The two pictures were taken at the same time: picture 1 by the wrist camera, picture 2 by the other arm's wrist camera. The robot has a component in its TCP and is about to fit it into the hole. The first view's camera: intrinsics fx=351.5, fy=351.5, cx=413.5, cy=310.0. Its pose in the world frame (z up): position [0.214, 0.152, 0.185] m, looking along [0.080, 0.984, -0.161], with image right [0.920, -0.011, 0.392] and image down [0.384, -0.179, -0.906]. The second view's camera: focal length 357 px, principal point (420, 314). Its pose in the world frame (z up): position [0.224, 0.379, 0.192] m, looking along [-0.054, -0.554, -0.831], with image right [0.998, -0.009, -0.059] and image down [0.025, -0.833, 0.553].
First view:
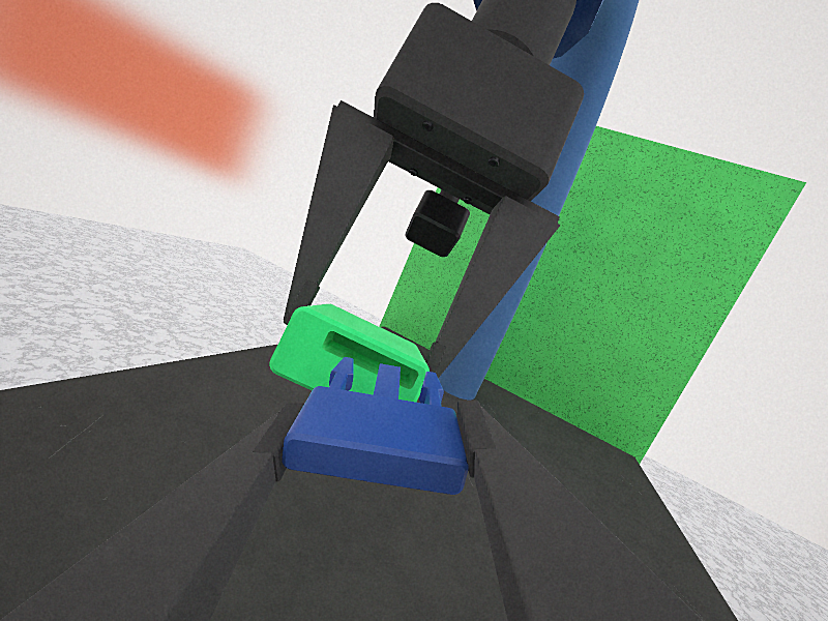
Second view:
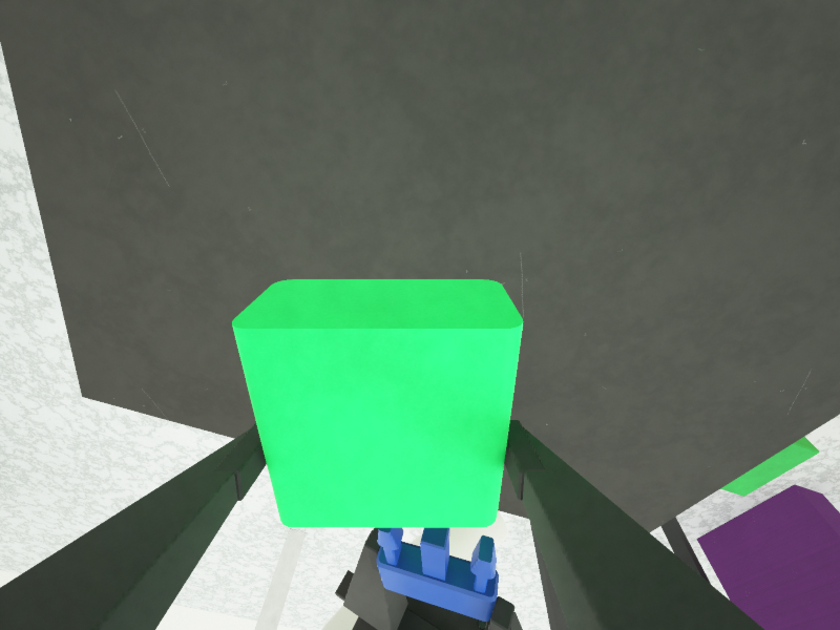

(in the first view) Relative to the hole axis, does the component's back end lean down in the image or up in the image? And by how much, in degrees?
12° down
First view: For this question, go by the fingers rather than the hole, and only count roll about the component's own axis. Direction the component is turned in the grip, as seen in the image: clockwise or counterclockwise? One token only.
clockwise
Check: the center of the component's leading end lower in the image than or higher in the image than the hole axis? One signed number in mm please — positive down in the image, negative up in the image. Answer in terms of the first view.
3
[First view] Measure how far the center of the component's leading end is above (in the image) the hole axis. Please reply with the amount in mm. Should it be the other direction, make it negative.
-3
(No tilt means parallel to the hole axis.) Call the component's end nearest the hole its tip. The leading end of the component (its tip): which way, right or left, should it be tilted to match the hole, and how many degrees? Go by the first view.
Left, 3°
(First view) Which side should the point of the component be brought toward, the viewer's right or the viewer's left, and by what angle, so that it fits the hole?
The viewer's left, 3°
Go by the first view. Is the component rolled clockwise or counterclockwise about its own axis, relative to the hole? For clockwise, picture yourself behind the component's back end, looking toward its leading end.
counterclockwise
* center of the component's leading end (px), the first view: (388, 373)
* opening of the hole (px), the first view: (370, 360)
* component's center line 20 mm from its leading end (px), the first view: (384, 401)
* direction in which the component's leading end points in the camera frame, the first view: [-0.01, -0.24, 0.97]
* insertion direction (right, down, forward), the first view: [-0.07, -0.04, 1.00]
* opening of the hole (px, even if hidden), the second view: (409, 504)
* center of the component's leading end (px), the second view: (435, 534)
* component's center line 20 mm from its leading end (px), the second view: (436, 560)
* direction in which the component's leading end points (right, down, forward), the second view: [-0.04, -0.80, -0.60]
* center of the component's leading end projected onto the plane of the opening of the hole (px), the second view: (435, 506)
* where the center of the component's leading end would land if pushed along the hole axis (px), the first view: (388, 366)
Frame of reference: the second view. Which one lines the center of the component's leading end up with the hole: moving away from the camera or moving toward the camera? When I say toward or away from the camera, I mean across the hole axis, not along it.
away
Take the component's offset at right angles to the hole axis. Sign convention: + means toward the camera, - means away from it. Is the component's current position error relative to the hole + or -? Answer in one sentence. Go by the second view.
The error is +.
